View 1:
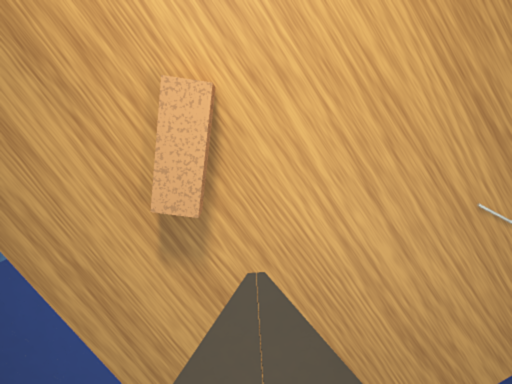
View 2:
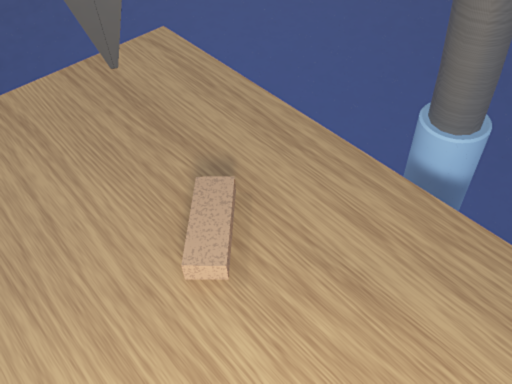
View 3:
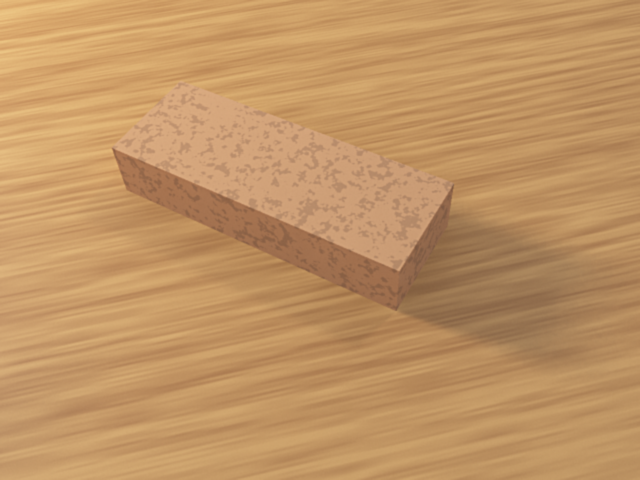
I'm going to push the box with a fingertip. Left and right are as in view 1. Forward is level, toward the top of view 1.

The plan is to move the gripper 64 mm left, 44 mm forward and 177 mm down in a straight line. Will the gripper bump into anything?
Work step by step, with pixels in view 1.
Path of the gripper's tip: (256, 285) to (184, 154)
Height above the table: 188 mm to 11 mm
After 179 mm, a finger hits the box at (187, 164).
Answer: Yes.
